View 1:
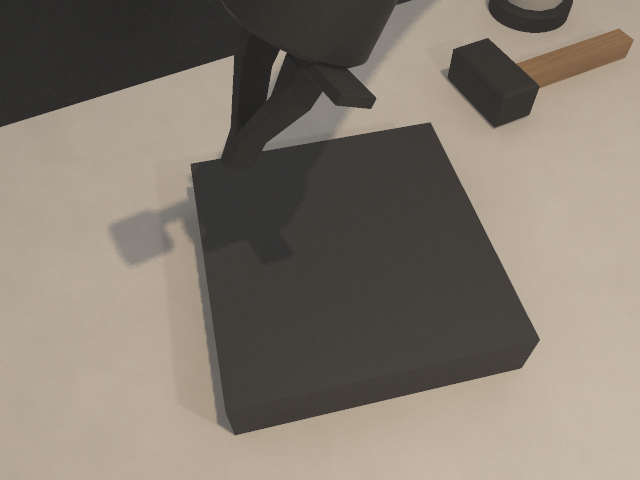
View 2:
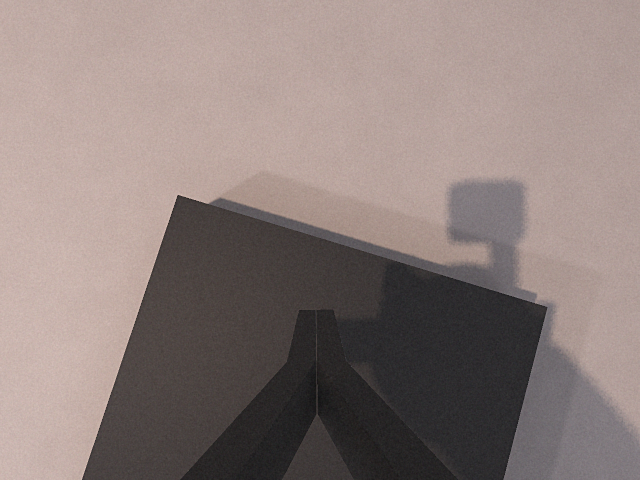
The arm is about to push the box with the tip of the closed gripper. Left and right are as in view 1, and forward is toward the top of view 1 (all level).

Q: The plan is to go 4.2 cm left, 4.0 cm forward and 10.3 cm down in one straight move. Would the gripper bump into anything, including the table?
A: No.
